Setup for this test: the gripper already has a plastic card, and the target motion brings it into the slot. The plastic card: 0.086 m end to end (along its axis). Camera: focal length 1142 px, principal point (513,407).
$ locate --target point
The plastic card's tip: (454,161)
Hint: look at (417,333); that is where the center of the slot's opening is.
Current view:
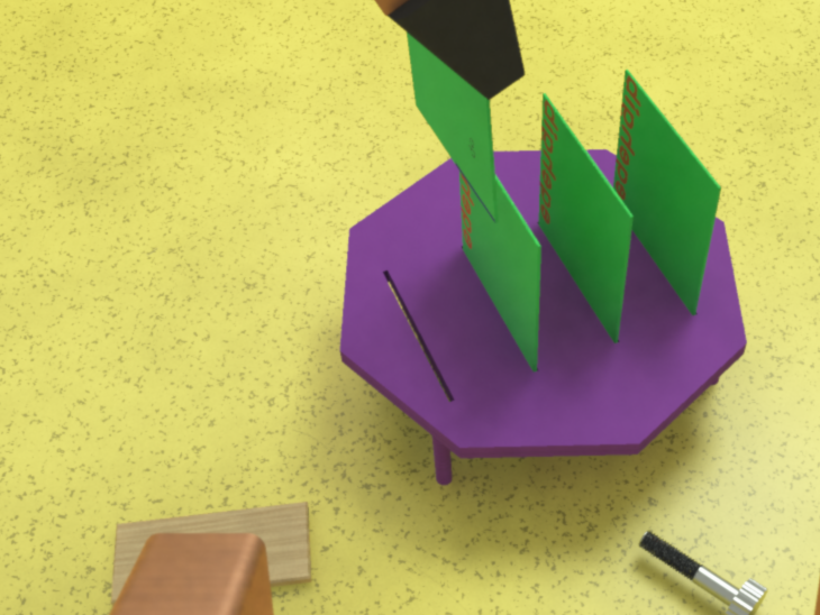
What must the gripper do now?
Swing the plastic card's top 2° right and 5° toward the camera, pivoting on its bottom. Shift the plastic card 13.9 mm left and 4.0 mm toward the camera. Then push it straight in.
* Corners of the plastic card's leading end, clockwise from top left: (417,108), (420,107), (496,219), (492,220)
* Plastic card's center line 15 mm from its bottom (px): (449,111)
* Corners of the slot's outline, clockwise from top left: (383,273), (388,271), (453,398), (448,400)
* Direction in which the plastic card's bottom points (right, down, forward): [0.04, 0.65, 0.76]
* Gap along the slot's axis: 62.8 mm
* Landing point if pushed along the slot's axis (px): (462,319)
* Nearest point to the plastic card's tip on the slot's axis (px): (400,175)
